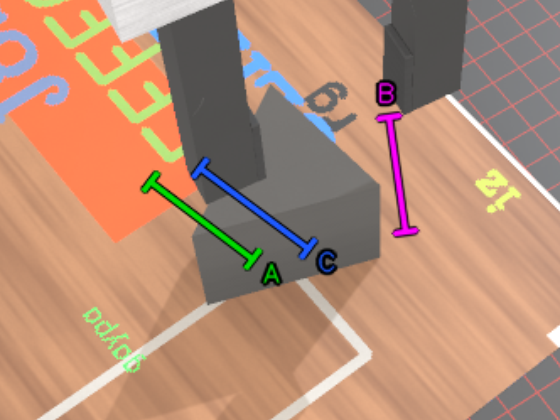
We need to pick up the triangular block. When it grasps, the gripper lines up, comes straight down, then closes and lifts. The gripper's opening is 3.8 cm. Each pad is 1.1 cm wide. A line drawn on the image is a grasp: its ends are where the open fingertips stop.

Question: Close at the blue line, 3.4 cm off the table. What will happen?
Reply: It's held firmly, and lifts cleanly.
